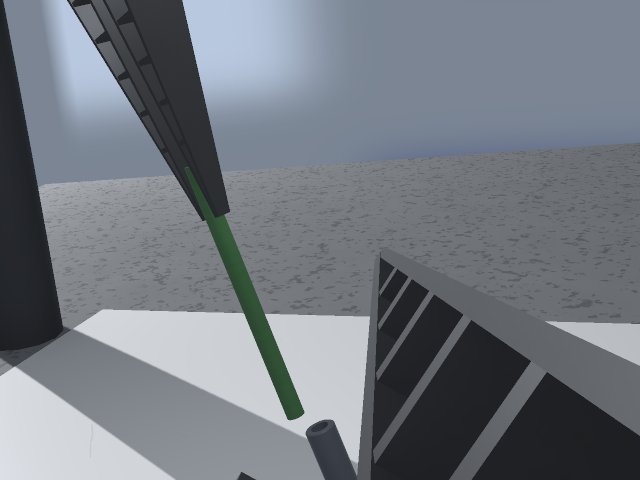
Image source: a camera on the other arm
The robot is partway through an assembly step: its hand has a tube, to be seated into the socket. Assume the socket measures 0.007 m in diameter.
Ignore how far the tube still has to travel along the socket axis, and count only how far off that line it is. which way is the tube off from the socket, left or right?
left

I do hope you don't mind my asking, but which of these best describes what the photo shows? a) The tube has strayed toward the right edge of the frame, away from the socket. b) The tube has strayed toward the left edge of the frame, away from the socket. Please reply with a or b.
b

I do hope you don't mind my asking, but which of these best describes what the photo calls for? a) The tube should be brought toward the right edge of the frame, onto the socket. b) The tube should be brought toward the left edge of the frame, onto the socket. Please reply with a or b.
a

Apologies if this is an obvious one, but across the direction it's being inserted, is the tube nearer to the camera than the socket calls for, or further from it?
nearer
